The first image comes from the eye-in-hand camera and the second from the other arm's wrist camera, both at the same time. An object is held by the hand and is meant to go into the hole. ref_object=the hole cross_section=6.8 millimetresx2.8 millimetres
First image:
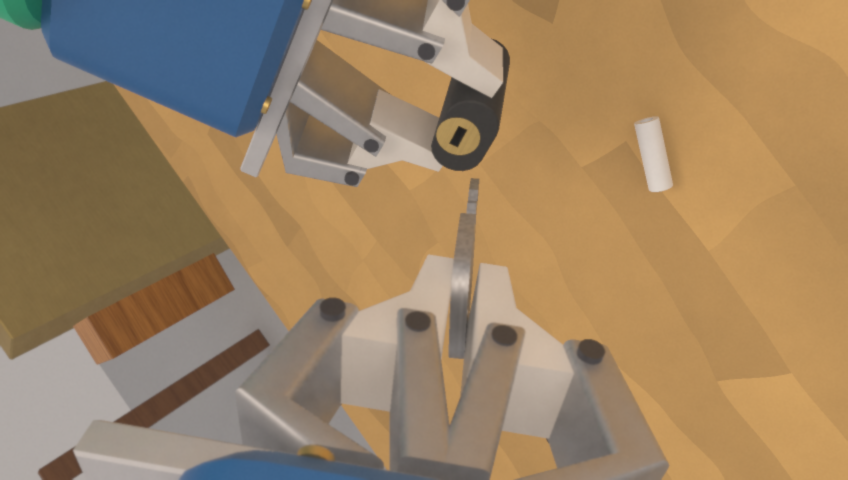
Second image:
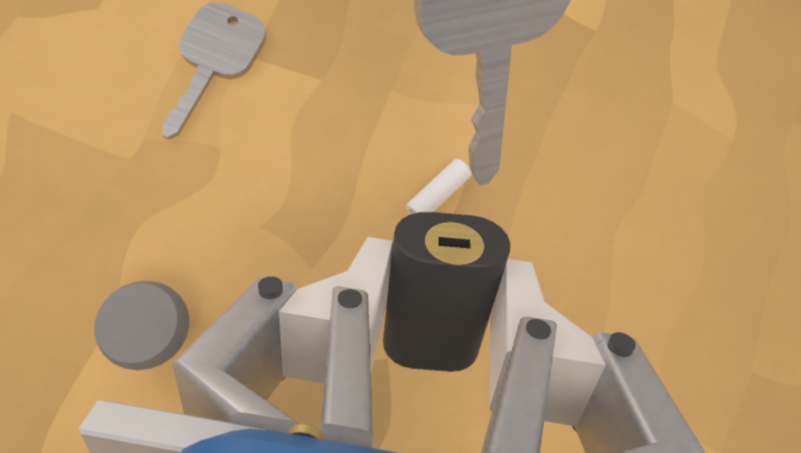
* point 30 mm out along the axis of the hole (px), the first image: [441, 204]
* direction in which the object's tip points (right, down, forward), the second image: [0.04, 0.73, 0.68]
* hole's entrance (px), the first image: [458, 136]
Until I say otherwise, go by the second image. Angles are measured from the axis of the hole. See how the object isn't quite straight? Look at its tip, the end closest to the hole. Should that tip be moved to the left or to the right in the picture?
Left
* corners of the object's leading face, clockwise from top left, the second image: [475, 179], [483, 177], [488, 183], [480, 186]
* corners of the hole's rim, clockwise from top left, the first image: [458, 125], [467, 129], [457, 147], [448, 143]
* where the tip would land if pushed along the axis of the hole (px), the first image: [479, 160]
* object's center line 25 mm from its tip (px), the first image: [468, 234]
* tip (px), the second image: [481, 181]
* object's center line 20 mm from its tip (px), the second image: [488, 96]
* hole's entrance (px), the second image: [454, 242]
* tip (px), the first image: [475, 181]
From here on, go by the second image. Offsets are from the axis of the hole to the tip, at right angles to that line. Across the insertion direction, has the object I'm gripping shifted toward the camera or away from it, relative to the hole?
It has shifted away from the camera.
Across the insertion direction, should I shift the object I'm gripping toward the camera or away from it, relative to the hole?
I should shift it toward the camera.
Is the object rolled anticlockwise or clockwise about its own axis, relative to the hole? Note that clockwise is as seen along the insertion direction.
anticlockwise
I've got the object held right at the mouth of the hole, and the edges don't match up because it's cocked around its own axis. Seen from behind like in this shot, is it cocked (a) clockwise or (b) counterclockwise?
b
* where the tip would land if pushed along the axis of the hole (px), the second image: [473, 216]
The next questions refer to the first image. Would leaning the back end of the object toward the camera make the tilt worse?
Yes
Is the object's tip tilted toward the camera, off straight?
No.
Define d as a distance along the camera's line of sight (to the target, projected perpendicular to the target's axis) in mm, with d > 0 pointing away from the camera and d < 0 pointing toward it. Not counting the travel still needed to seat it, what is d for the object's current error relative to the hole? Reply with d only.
6.5
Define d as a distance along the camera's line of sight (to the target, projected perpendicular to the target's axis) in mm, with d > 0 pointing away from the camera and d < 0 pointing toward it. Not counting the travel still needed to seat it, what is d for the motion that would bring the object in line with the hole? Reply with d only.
-6.5
